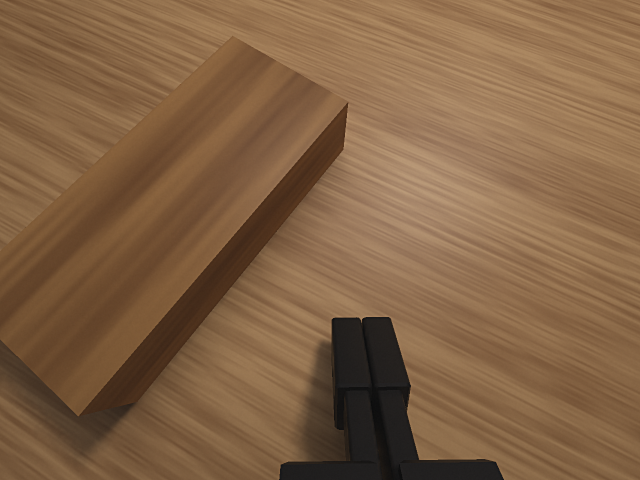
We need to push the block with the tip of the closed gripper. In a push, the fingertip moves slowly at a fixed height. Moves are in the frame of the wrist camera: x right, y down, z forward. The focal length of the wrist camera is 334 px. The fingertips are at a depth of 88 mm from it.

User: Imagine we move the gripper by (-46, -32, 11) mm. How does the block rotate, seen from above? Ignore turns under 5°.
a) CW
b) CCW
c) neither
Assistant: c

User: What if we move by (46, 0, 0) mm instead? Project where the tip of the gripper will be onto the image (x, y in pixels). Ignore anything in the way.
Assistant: (535, 337)

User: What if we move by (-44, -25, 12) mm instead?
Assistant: (207, 240)
